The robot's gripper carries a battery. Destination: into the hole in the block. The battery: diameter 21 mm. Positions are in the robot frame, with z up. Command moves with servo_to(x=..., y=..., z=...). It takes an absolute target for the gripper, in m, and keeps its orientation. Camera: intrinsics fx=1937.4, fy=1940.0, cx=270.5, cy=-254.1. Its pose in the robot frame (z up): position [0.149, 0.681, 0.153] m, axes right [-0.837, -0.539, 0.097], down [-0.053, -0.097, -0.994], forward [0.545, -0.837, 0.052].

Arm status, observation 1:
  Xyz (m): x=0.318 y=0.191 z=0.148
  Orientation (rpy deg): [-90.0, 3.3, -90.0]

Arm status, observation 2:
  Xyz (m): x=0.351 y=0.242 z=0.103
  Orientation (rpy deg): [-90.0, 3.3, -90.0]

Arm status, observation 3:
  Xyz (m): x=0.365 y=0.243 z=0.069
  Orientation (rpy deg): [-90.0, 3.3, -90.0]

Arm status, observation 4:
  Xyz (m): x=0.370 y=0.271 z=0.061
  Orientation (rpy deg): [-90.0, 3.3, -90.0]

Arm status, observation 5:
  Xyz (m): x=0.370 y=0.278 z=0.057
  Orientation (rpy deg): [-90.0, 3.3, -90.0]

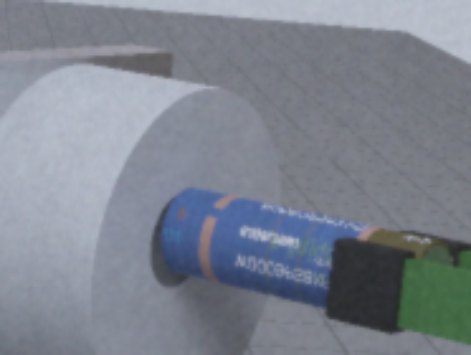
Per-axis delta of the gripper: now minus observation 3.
x=0.005 y=0.035 z=-0.012
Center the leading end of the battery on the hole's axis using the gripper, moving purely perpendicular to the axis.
servo_to(x=0.370, y=0.280, z=0.055)
